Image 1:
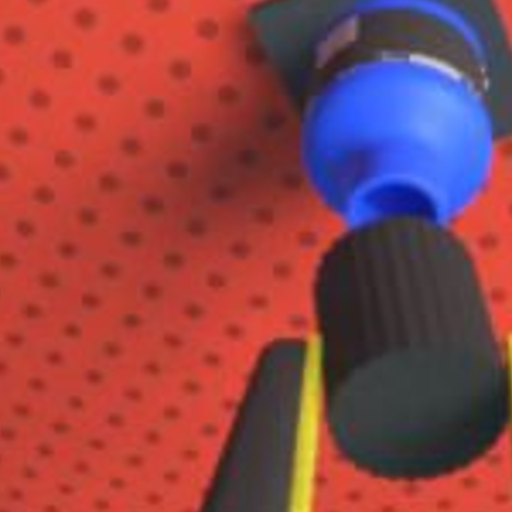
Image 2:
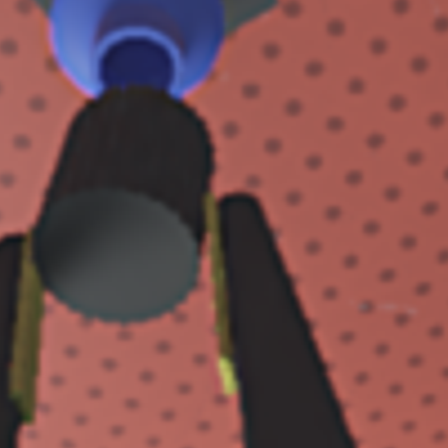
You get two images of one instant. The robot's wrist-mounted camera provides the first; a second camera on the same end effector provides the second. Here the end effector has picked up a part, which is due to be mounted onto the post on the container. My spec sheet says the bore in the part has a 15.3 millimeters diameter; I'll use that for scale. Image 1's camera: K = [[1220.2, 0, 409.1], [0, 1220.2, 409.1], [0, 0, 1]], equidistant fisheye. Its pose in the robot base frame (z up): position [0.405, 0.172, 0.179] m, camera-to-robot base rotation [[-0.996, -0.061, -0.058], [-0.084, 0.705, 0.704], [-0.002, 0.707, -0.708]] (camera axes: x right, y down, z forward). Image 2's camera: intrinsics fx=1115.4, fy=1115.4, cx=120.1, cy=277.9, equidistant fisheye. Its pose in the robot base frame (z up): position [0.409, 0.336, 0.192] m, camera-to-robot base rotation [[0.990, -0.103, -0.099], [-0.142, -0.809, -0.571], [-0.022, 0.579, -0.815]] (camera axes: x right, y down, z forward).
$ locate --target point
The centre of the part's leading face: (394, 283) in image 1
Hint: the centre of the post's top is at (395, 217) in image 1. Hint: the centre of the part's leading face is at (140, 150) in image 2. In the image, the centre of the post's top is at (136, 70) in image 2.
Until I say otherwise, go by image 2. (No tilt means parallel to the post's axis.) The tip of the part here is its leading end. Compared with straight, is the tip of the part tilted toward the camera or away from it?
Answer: The tip is tilted 3.7° toward the camera.
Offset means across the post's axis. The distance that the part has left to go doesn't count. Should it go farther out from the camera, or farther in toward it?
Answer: Farther in toward the camera, 3.2 mm.
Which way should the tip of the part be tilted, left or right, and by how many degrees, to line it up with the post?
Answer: Left, 6.8 degrees
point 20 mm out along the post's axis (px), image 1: (393, 313)
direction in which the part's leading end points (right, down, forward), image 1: [-0.13, -0.68, 0.73]
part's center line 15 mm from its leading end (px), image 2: (124, 215)
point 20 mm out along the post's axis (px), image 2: (135, 135)
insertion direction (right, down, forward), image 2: [0.02, -0.58, 0.81]
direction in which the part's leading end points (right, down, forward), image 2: [0.14, -0.62, 0.77]
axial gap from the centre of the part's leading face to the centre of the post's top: 18.2 mm
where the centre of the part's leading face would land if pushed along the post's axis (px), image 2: (141, 90)
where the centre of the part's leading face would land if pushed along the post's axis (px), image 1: (396, 197)
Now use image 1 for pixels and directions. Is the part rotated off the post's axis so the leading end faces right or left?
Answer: left
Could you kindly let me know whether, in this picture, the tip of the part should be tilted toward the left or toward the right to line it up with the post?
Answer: The tip should be tilted toward the right.
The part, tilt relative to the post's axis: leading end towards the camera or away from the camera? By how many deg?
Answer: 2.1 degrees away
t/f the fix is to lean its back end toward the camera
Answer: false
